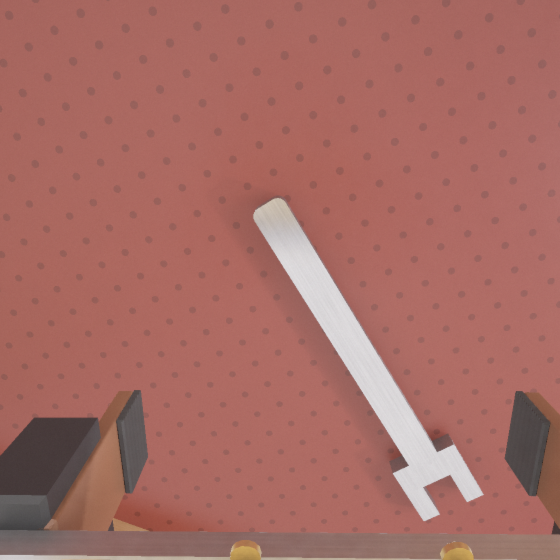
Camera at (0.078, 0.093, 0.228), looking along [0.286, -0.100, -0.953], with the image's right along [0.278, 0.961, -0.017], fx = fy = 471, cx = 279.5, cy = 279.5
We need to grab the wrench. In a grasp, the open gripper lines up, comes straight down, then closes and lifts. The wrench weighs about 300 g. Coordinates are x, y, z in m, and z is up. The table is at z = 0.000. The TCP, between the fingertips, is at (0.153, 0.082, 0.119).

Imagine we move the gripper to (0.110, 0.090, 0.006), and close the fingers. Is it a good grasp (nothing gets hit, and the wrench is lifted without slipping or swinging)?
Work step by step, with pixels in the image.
Open fingertips: (197, 200) and (406, 199)
Their height above the table: 0.006 m
Way in: clear.
The fingers overlap it by 0.004 m from their tips.
Width at the pads: 0.022 m
Once gripped, the pads press on it about 15° from head-on.
Weight: about 300 g
Center of mass: (375, 381), 0.106 m horizontally from the middle of where it's gripped
That's more twist than the pads can resist.
Answer: No.

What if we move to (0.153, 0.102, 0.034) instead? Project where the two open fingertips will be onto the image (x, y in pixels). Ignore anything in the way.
(243, 298) and (468, 298)

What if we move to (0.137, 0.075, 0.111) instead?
(108, 364) and (461, 365)

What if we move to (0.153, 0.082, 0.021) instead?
(205, 300) and (415, 300)

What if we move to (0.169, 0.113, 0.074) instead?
(273, 366) and (544, 366)

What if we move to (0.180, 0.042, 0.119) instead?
(53, 529) and (385, 531)

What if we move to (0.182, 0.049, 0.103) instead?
(96, 491) and (396, 493)
